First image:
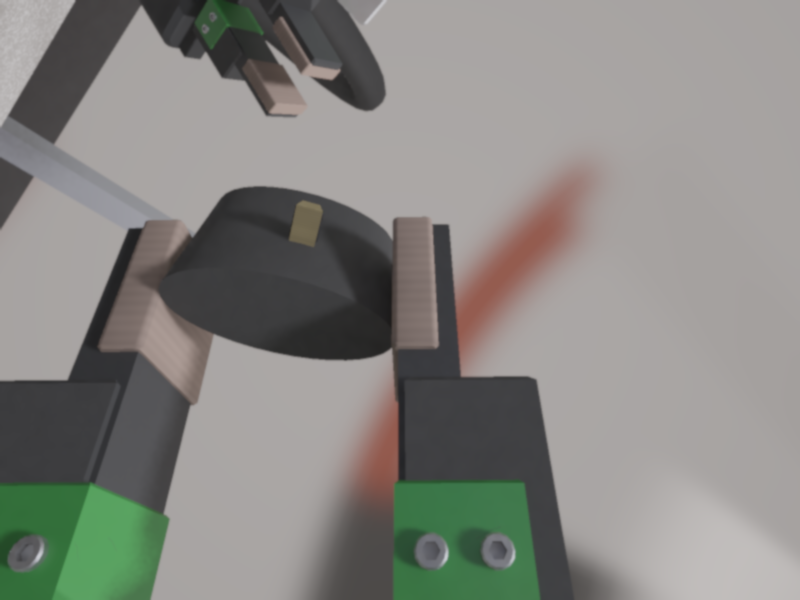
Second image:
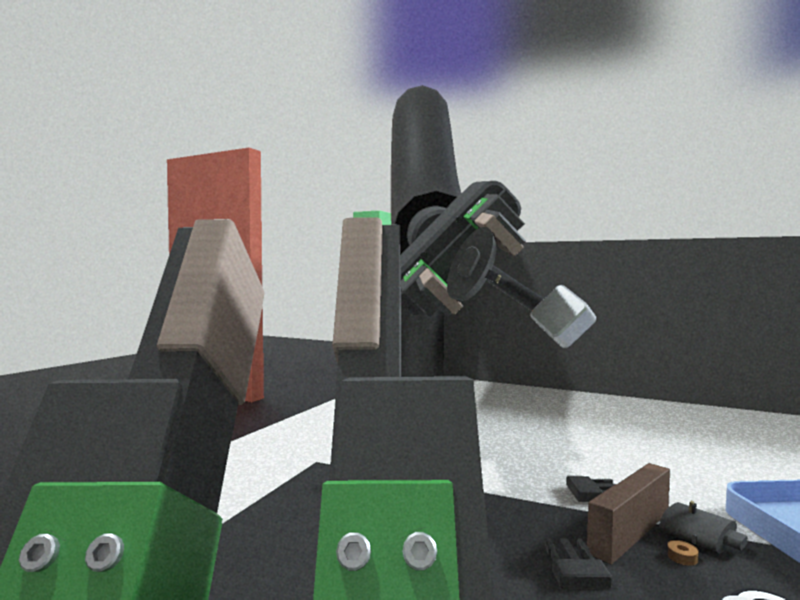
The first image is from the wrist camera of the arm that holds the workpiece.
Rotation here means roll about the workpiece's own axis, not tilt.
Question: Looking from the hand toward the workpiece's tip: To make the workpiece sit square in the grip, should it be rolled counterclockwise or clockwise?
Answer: counterclockwise
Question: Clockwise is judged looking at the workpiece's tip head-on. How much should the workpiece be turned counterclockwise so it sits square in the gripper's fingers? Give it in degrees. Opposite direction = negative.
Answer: -19
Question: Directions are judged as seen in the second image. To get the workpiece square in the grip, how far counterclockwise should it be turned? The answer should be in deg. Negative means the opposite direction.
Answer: -19
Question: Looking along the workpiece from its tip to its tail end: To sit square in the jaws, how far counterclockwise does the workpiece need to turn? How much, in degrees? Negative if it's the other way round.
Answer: -19
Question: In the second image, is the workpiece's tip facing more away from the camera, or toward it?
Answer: toward
